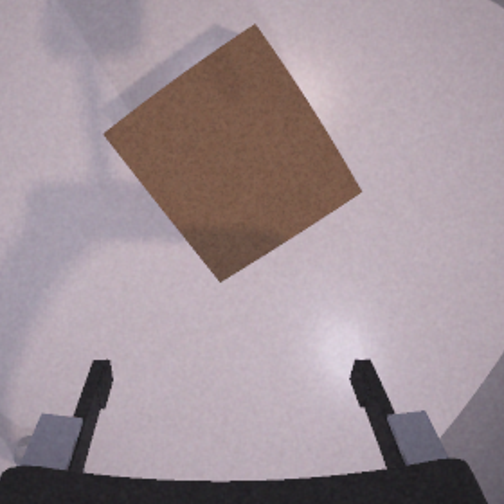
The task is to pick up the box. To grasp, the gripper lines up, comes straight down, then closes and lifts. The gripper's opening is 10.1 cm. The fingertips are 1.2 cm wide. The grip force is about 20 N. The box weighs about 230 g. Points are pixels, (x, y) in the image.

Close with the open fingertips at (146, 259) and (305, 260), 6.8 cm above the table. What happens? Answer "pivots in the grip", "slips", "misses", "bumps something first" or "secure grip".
slips
